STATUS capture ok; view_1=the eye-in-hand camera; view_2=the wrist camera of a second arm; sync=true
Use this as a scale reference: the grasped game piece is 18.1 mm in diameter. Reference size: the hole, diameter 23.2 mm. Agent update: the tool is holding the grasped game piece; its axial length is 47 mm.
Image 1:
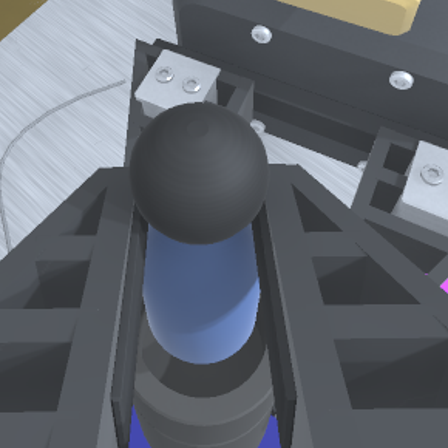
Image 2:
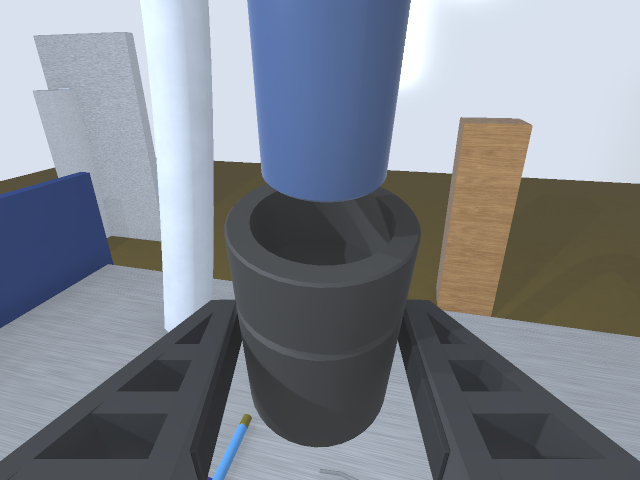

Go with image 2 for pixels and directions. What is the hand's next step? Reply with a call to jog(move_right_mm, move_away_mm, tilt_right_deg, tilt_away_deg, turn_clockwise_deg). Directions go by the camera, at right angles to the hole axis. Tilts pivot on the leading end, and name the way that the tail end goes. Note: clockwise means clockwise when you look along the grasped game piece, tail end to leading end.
jog(0.0, 0.0, 0, 0, 0)
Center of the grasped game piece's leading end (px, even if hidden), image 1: (201, 306)
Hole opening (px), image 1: (201, 324)
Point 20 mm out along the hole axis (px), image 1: (200, 275)
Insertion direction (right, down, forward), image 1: [0.03, 0.69, 0.73]
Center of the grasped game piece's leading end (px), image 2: (324, 172)
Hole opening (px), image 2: (322, 217)
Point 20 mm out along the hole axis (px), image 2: (326, 87)
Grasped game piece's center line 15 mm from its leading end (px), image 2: (327, 60)
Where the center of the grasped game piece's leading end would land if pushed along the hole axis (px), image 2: (322, 217)
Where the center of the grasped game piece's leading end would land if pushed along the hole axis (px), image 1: (201, 324)
